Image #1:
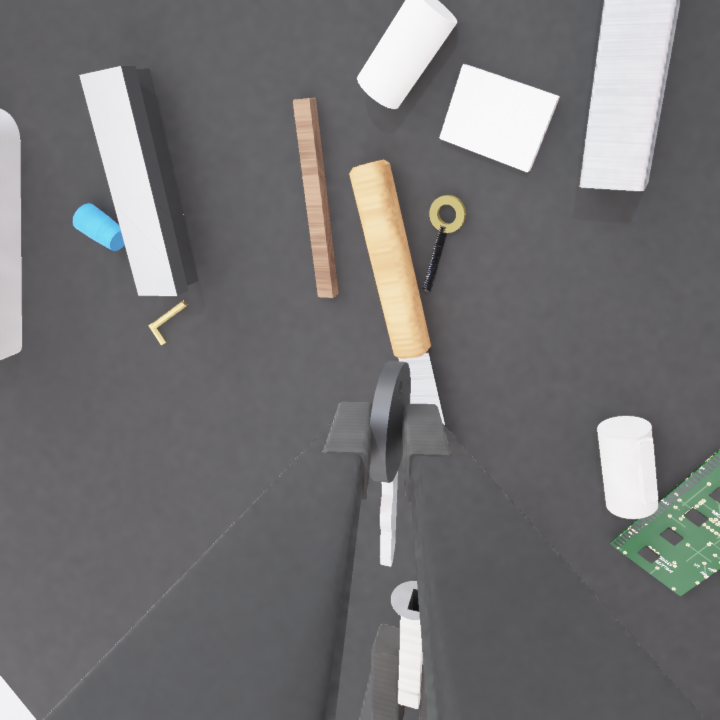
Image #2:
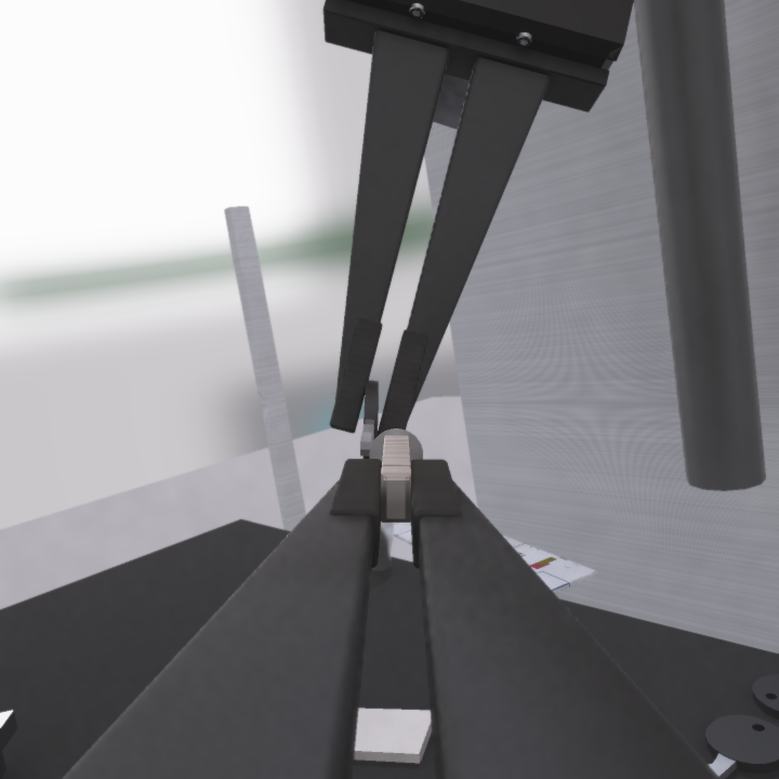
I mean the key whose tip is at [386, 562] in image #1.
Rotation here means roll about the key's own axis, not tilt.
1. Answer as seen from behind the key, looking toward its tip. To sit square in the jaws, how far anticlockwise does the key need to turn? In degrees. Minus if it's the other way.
+12

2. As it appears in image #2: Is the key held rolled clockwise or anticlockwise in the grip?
Anticlockwise

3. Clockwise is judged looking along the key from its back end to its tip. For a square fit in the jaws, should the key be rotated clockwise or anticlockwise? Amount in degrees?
Anticlockwise, 12 degrees

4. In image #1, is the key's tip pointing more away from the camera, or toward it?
Away

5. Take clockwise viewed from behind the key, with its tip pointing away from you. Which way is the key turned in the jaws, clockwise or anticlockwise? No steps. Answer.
Clockwise
